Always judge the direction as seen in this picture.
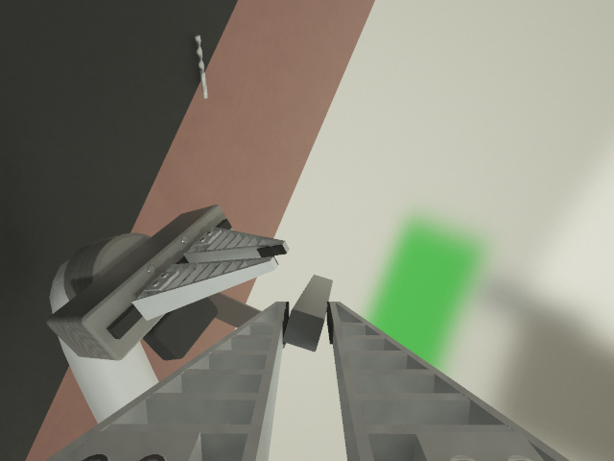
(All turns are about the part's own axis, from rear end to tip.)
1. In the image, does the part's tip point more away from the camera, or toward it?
away
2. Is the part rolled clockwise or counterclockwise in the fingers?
clockwise
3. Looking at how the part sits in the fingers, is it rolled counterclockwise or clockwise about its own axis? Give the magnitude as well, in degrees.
clockwise, 16°
